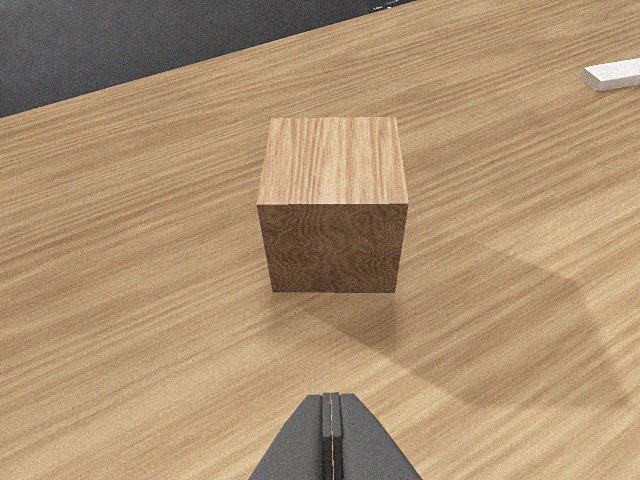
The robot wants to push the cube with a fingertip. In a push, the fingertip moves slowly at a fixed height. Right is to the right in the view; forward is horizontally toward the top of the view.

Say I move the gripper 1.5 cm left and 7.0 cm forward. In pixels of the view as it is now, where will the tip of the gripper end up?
(291, 244)

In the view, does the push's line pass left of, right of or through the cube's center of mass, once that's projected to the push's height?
Left of it

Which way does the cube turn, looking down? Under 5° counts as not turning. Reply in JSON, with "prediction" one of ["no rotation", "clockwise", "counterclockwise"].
{"prediction": "clockwise"}
